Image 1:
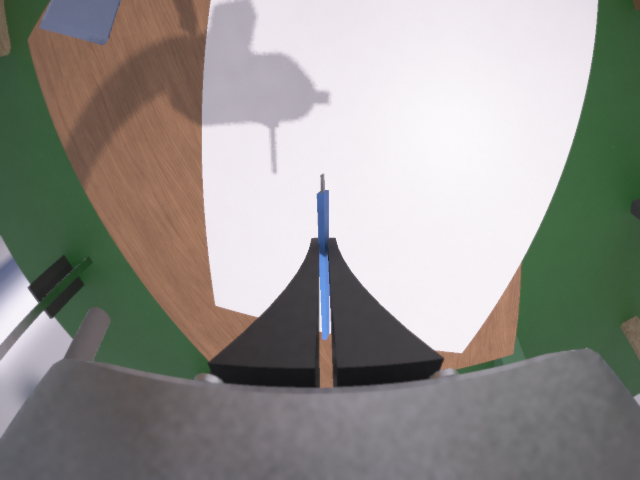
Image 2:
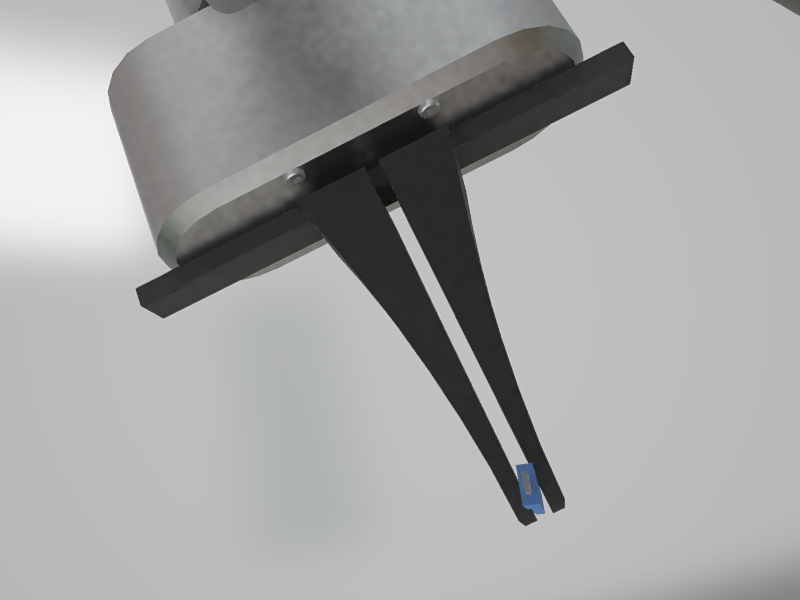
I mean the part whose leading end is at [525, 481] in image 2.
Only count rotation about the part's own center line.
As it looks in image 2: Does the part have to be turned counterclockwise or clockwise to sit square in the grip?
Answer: Counterclockwise
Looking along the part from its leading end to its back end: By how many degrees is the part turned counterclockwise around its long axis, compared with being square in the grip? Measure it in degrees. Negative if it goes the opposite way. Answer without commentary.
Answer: -17
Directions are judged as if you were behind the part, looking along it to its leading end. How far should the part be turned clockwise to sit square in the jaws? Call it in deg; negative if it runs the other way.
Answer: 17
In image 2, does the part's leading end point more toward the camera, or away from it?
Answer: Toward
